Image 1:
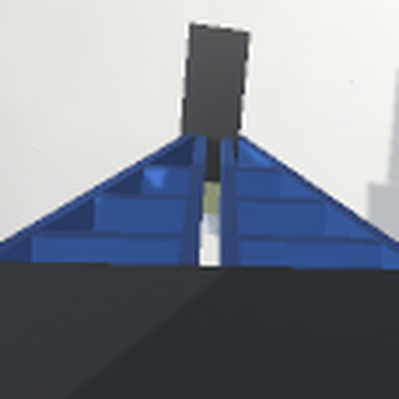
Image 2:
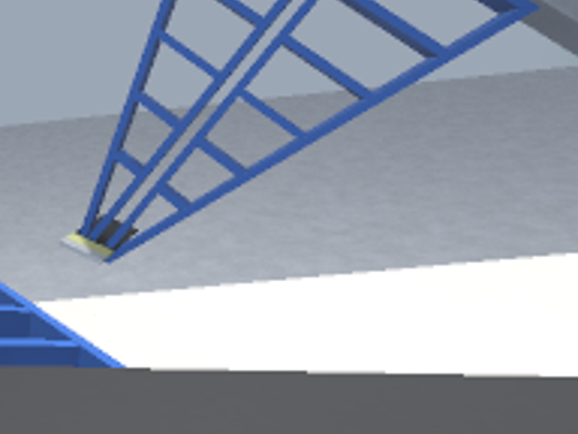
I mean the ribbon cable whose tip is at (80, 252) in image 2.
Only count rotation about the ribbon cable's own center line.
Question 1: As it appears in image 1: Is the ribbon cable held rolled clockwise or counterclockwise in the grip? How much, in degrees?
Clockwise, 17°

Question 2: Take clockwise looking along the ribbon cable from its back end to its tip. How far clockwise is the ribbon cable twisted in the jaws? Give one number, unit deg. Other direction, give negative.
17

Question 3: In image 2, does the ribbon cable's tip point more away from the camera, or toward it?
Toward

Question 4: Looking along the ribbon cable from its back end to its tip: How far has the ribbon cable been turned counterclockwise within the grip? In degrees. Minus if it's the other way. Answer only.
-17

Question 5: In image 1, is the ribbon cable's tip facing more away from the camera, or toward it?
Away
